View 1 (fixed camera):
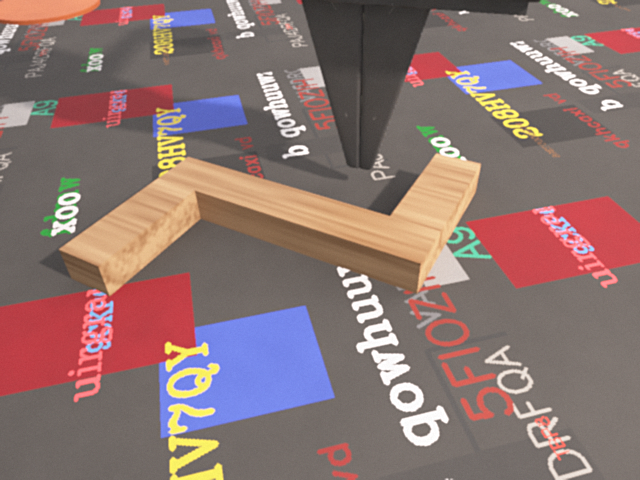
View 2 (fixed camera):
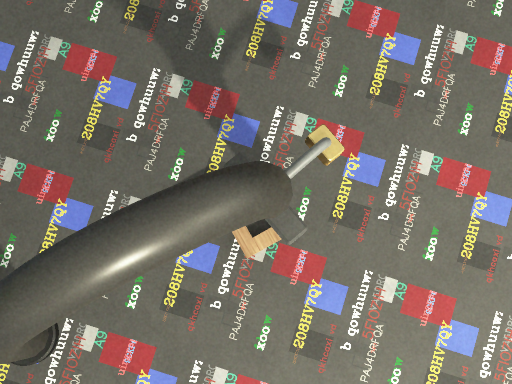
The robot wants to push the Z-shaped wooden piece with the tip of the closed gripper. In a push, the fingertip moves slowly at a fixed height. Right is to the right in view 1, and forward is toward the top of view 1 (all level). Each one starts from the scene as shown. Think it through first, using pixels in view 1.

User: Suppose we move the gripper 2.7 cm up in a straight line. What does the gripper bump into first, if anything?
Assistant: Path of the gripper's tip: [360, 166] to [361, 118]
Height above the table: 1.1 cm to 3.8 cm
Nothing is in the way.
Answer: Nothing

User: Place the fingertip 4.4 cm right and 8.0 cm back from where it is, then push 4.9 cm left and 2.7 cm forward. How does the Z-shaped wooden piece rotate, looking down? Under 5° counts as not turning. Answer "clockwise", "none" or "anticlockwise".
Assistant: Center of mass: [289, 217]
Path: [484, 272] to [355, 232]
Looking along the push, its line passes 0.1 cm right of the center of mass.
That leaves almost no lever to turn it.
Answer: none
